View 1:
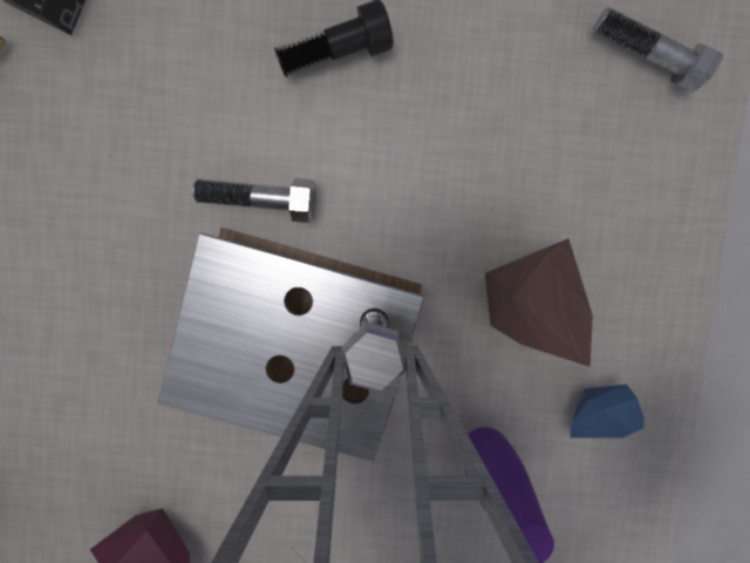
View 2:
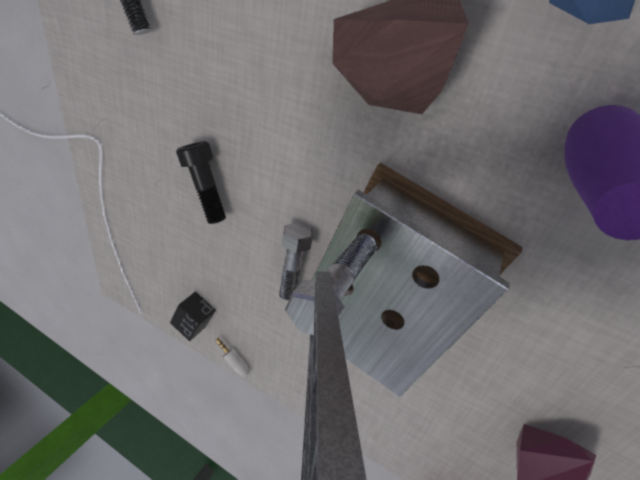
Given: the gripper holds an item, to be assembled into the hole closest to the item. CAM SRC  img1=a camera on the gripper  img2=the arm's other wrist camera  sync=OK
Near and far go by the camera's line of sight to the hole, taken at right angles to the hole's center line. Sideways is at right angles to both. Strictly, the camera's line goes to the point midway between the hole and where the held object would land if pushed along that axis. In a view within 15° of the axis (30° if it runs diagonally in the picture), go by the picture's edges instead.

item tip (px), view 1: (374, 324)
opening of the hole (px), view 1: (374, 322)
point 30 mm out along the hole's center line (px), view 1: (374, 341)
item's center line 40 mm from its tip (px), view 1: (374, 352)
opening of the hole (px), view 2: (368, 240)
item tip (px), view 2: (365, 244)
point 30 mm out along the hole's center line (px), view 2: (337, 279)
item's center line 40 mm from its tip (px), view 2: (320, 301)
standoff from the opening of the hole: 3.4 mm
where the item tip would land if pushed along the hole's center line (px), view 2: (368, 240)
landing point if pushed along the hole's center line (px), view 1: (374, 322)

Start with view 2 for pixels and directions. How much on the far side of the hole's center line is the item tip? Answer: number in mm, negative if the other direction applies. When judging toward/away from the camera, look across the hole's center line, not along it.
0.0

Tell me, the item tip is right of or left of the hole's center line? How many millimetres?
0.0 mm

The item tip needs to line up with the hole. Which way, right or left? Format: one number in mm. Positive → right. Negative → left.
0.0
